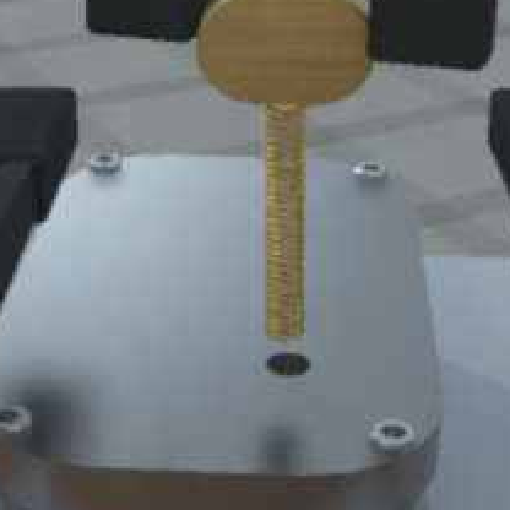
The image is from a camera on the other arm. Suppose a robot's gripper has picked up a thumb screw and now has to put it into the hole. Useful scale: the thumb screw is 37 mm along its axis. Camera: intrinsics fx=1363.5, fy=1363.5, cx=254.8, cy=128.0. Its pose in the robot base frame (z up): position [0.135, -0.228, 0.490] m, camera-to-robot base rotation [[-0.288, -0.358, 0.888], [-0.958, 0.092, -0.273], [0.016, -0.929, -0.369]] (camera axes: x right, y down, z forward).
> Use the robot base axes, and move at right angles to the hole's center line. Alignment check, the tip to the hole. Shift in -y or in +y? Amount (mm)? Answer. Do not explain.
-y, 1.7 mm
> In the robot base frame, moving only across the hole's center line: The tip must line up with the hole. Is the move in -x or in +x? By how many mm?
+x, 3.5 mm
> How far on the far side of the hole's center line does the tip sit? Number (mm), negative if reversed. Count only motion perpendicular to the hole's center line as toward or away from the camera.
-3.8
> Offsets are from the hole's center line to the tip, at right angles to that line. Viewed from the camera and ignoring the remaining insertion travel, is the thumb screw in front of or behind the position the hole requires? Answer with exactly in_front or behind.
in_front
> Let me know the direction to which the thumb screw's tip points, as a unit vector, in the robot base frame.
[0.10, -0.05, -0.99]
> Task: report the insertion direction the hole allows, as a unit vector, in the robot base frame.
[0.00, 0.00, -1.00]
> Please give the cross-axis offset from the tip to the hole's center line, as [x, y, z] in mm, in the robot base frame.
[3.5, -1.7, 0.0]
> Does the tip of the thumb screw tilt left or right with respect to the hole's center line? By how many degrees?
Right, 1 deg
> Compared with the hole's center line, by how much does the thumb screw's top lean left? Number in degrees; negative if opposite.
+1
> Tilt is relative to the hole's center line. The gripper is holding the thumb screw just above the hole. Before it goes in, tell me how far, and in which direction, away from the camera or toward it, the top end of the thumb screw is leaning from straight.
6 degrees, toward the camera
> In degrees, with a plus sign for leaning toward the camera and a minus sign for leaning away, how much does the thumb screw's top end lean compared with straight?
+6°
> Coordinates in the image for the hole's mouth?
(288, 364)
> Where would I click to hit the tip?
(284, 331)
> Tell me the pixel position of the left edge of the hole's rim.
(265, 363)
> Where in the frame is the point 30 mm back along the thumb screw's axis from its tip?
(285, 58)
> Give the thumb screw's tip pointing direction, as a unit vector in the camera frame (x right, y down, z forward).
[0.01, 0.88, 0.47]
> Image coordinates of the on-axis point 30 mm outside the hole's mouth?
(296, 92)
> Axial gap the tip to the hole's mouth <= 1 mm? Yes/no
No
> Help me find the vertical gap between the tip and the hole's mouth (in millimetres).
6.0 mm
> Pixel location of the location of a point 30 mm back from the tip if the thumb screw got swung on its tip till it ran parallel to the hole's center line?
(292, 44)
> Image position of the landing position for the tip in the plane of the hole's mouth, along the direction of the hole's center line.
(283, 384)
